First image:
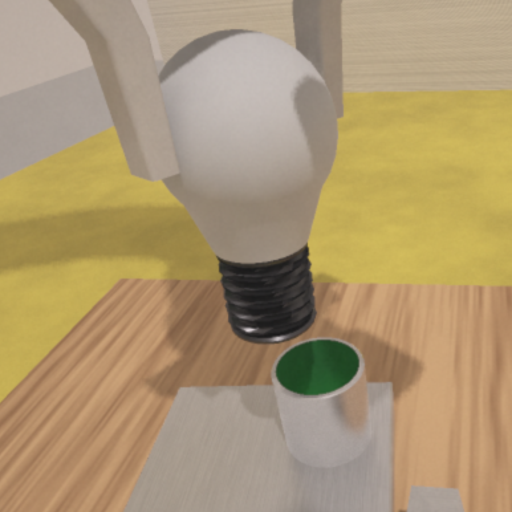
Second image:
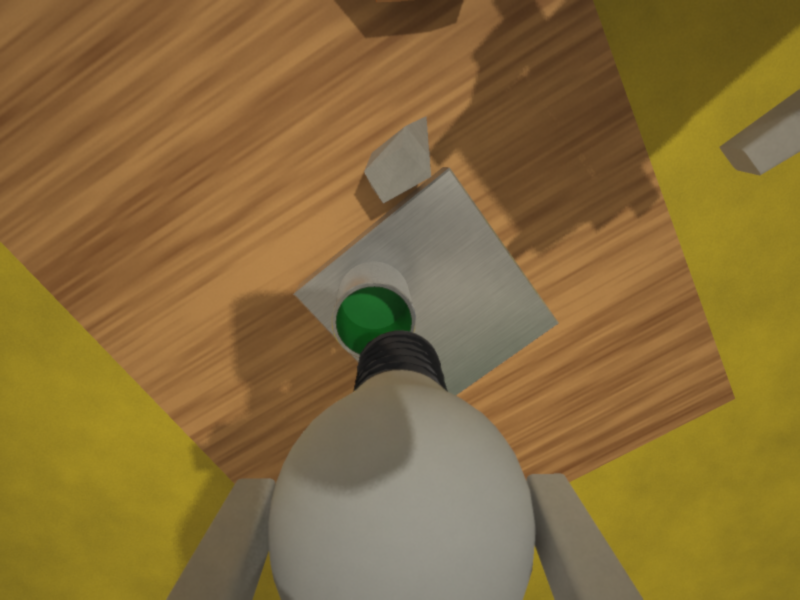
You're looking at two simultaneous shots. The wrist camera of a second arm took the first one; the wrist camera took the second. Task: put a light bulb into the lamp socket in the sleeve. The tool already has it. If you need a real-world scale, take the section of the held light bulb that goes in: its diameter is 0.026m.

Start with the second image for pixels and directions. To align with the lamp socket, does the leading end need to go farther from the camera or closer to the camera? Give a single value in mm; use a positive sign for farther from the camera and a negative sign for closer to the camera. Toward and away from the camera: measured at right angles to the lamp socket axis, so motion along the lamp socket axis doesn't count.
-7.6

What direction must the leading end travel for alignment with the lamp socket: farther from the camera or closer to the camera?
closer

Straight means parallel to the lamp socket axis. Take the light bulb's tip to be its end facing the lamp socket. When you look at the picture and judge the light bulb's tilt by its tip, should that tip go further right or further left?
The tip should go further left.

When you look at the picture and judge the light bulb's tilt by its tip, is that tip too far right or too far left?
The tip is too far right.

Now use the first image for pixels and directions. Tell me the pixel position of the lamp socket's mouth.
[317, 365]

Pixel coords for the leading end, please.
[273, 320]

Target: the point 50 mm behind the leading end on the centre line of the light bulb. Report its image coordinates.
[247, 152]

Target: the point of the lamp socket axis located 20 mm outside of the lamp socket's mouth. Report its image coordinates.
[308, 313]

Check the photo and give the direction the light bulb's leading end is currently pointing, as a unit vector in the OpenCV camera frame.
[0.08, 0.85, 0.52]

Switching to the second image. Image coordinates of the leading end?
[399, 366]

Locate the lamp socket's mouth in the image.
[374, 322]

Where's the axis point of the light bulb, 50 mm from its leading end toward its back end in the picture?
[401, 491]

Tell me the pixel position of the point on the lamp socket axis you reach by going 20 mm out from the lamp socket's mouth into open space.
[374, 347]

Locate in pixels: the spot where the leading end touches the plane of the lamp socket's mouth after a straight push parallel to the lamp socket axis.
[396, 341]

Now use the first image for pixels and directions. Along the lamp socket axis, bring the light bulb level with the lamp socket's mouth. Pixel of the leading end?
[284, 369]

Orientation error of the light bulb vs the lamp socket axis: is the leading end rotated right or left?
left

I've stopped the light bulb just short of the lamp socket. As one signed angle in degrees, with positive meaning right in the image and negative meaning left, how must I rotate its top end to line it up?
-3°
